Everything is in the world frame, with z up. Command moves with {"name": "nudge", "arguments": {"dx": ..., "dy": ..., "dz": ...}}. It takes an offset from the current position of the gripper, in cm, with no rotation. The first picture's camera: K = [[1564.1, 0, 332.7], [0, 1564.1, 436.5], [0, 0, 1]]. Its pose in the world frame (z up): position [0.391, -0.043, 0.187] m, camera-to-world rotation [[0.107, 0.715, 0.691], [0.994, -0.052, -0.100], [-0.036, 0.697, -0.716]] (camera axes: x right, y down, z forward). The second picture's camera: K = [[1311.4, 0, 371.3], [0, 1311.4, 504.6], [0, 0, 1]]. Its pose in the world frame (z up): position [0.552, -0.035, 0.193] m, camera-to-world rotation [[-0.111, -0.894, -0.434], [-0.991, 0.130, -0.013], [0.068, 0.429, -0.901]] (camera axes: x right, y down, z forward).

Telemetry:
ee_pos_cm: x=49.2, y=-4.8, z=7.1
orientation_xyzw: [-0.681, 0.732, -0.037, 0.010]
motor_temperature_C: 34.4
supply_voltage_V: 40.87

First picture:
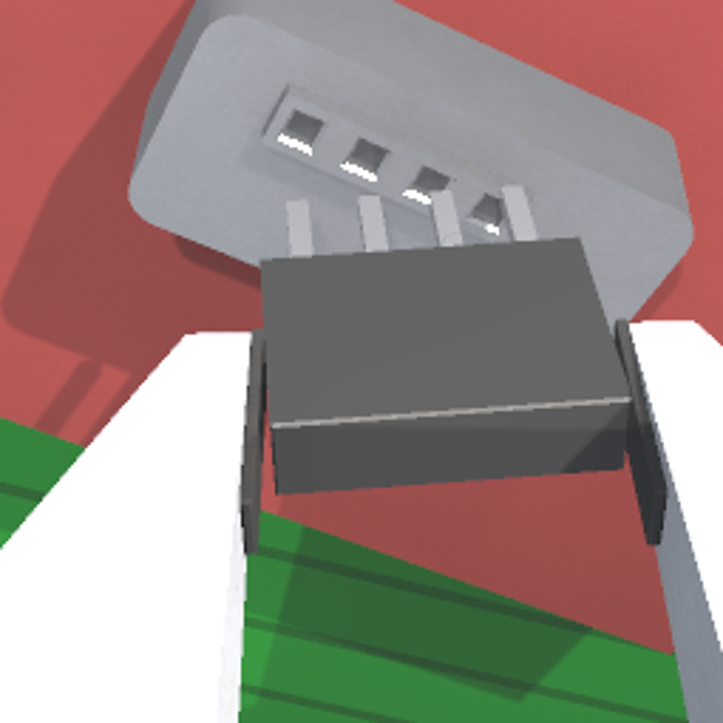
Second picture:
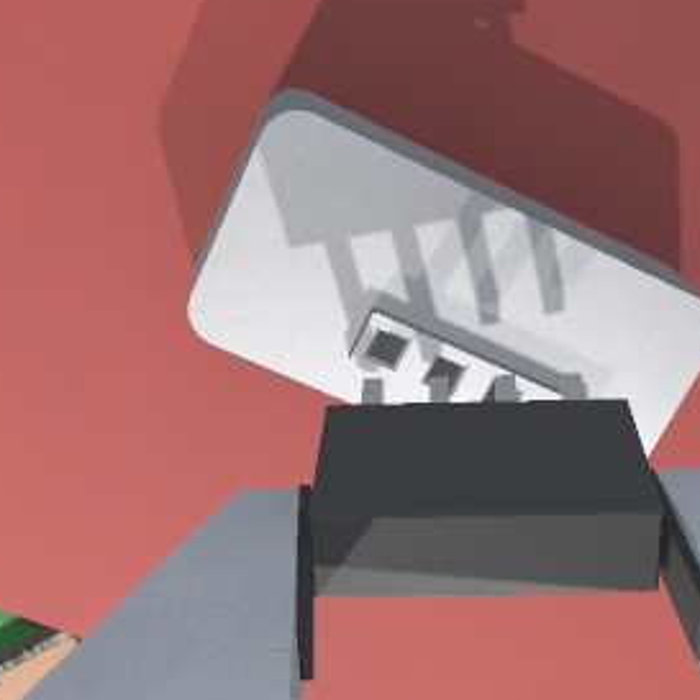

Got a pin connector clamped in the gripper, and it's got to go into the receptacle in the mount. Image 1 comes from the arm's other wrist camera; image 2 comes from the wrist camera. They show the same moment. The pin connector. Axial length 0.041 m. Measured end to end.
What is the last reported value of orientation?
[-0.681, 0.732, -0.037, 0.010]
